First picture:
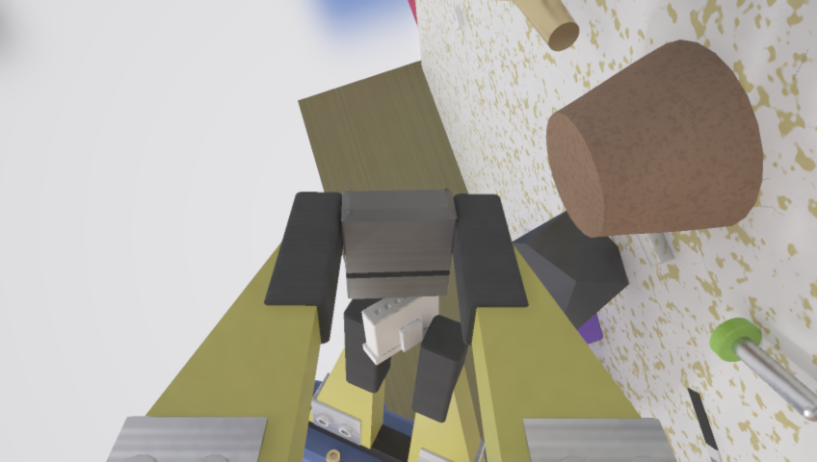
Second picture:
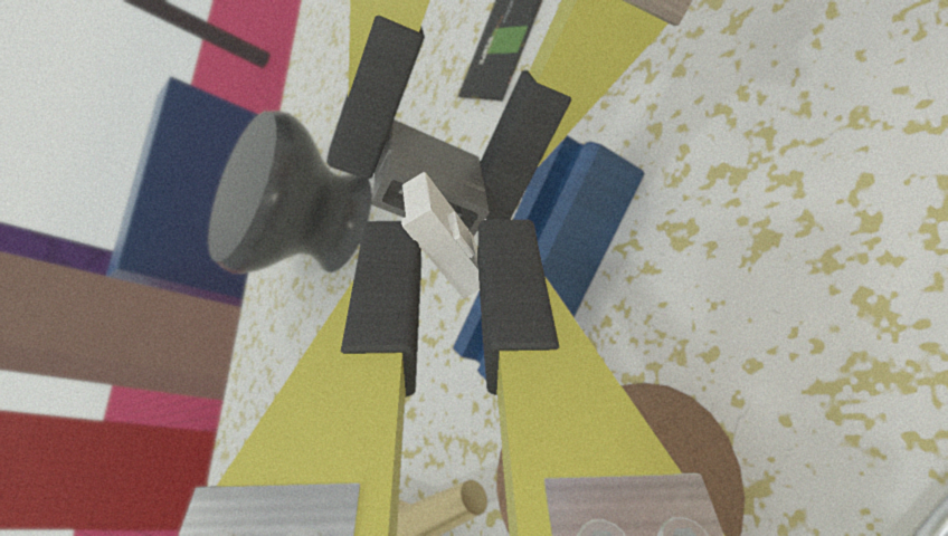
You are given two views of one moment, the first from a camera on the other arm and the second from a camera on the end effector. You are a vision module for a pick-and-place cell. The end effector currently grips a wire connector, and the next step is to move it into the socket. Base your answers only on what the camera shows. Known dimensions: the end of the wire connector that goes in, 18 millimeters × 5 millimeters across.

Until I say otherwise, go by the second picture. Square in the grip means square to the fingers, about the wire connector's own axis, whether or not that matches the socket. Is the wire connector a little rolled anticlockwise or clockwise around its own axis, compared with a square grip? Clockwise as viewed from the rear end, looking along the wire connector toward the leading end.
anticlockwise
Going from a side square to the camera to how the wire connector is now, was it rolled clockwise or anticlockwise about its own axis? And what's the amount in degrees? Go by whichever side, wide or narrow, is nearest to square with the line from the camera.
23.0° anticlockwise
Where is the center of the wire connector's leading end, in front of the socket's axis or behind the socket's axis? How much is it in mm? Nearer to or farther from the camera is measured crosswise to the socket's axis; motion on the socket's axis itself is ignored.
1 mm in front
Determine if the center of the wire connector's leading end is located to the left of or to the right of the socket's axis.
right
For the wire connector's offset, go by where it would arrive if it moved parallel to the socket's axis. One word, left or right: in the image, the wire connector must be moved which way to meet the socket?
left
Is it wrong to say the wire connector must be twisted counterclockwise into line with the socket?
No
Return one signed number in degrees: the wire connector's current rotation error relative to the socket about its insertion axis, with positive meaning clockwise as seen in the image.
32.1
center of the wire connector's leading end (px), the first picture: (401, 298)
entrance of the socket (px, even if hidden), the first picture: (396, 282)
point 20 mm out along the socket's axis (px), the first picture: (395, 335)
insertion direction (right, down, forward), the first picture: [0.03, -0.72, -0.69]
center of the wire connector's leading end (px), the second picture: (439, 212)
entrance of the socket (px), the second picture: (431, 207)
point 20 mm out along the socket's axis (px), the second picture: (433, 271)
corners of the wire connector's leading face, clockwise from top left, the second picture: (401, 184), (424, 170), (474, 237), (453, 249)
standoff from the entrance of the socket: 3 mm
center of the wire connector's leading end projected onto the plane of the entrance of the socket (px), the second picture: (439, 202)
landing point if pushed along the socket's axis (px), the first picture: (401, 288)
